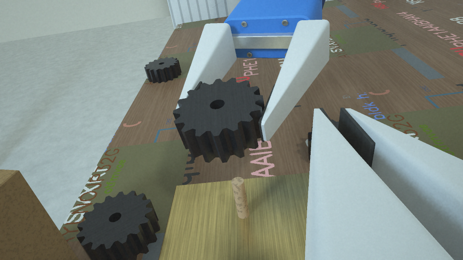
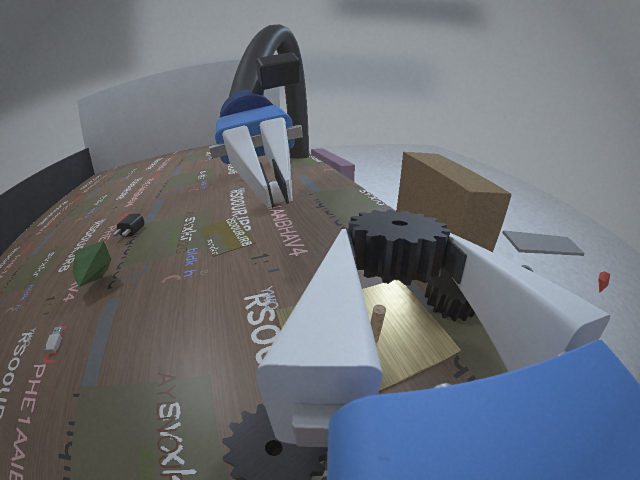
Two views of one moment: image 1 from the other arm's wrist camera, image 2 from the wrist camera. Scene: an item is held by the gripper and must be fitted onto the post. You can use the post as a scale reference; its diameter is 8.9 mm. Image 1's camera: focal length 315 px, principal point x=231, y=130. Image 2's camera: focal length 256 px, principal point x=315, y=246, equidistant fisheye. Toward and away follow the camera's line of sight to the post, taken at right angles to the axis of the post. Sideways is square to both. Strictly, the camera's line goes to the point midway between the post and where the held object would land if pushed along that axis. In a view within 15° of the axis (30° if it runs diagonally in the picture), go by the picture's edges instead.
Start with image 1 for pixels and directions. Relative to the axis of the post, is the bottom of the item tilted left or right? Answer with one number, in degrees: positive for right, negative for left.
4
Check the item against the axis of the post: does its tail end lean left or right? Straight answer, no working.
left
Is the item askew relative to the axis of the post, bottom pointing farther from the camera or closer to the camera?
farther
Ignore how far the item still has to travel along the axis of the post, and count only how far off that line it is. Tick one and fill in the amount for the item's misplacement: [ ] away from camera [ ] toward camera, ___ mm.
Away from camera, 3.0 mm
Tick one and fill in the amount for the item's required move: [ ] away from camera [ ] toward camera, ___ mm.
Toward camera, 3.0 mm
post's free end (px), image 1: x=237, y=181
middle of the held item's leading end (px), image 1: x=224, y=130
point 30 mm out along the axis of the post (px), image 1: x=231, y=147
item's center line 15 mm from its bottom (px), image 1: x=219, y=112
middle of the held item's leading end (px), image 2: x=395, y=259
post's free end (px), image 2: x=379, y=309
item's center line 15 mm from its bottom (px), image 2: x=398, y=234
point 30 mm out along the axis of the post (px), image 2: x=386, y=274
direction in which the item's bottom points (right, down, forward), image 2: [0.02, 0.92, 0.39]
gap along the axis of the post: 41.6 mm
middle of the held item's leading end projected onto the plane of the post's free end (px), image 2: x=384, y=310
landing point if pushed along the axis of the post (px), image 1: x=234, y=179
